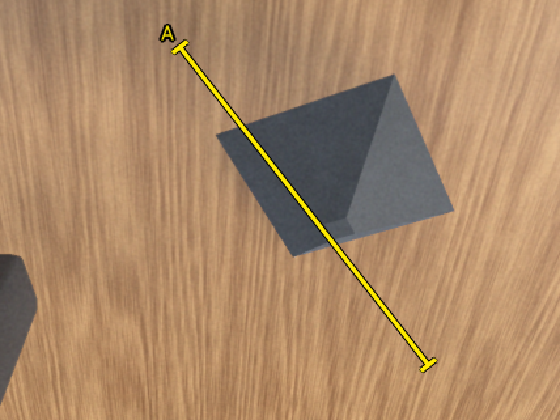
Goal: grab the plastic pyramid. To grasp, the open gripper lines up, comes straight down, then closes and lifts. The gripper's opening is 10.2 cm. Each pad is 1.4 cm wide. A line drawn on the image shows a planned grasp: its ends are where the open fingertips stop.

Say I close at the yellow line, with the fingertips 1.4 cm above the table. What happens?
It slips out of the fingers as they lift.
